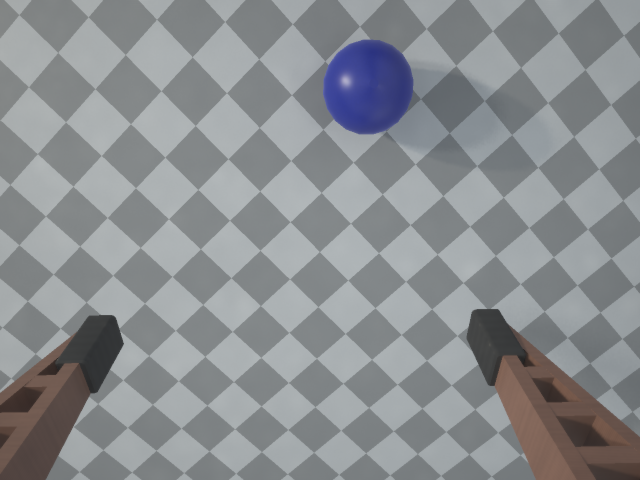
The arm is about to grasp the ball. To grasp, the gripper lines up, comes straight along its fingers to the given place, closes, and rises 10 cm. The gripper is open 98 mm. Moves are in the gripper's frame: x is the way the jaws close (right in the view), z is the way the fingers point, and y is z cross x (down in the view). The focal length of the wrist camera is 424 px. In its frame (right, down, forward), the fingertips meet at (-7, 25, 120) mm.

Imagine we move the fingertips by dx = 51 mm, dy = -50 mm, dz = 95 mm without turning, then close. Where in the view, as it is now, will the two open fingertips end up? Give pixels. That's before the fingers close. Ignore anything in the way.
(304, 84) and (535, 82)

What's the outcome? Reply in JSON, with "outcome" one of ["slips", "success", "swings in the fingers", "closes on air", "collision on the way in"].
{"outcome": "success"}

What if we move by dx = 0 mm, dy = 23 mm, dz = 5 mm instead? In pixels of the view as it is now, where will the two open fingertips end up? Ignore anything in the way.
(143, 374) and (451, 368)

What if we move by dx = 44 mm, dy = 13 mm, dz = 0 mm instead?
(280, 361) and (607, 355)

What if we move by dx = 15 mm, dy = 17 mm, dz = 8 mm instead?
(190, 351) and (497, 346)

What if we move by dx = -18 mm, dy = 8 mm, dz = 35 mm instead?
(114, 282) and (385, 278)
